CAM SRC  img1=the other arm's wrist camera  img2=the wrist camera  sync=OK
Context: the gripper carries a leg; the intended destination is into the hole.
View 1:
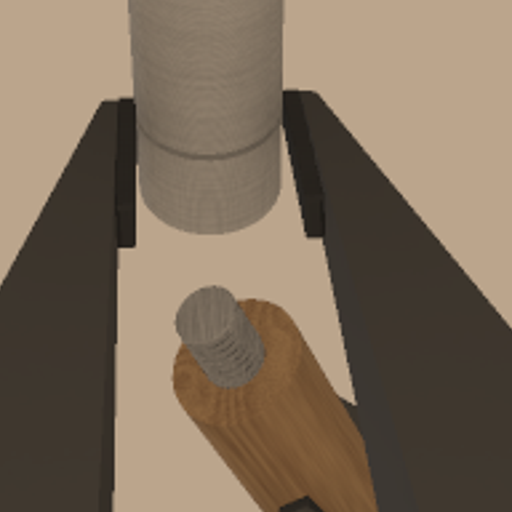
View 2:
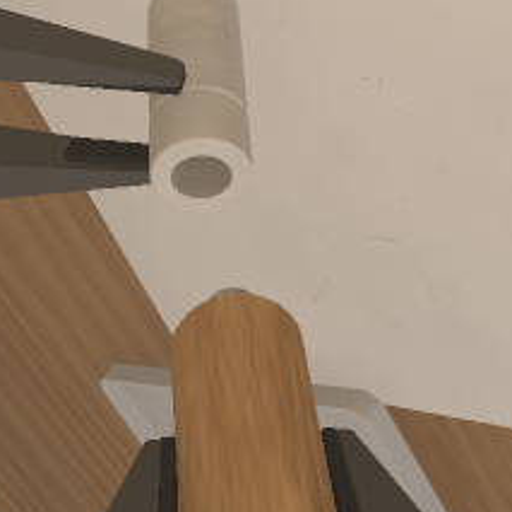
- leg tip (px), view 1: (204, 313)
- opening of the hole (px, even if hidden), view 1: (210, 183)
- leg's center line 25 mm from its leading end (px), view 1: (267, 406)
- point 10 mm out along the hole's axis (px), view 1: (211, 236)
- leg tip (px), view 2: (232, 312)
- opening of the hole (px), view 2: (201, 177)
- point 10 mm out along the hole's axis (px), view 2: (203, 218)
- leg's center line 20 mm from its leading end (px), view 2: (240, 380)
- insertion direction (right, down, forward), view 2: [-0.06, -0.74, 0.67]
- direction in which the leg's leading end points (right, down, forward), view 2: [-0.07, -0.43, 0.90]
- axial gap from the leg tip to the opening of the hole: 30.0 mm
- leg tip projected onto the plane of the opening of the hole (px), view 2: (223, 179)
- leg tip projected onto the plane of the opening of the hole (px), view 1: (200, 162)

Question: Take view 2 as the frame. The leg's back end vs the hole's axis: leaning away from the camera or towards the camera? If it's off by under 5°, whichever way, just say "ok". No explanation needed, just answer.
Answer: towards

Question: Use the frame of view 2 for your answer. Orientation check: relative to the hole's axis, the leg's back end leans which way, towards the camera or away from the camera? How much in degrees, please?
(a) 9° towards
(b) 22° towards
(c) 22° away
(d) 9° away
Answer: b

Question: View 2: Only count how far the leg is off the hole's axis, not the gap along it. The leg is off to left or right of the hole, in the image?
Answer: Right

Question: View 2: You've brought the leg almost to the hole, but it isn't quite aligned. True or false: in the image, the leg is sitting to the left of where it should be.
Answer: False

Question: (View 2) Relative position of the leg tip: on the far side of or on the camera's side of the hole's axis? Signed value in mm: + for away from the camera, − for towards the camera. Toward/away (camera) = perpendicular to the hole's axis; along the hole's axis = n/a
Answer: 1.0

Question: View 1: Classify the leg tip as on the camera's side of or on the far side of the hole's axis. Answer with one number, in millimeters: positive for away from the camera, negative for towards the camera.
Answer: 3.8

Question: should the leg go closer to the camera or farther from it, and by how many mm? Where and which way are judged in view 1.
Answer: closer to the camera, 3.8 mm

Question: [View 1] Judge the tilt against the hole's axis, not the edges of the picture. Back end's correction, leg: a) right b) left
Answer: b

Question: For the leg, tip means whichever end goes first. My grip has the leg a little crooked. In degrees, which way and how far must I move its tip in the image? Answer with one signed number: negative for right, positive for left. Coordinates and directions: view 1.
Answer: -22°
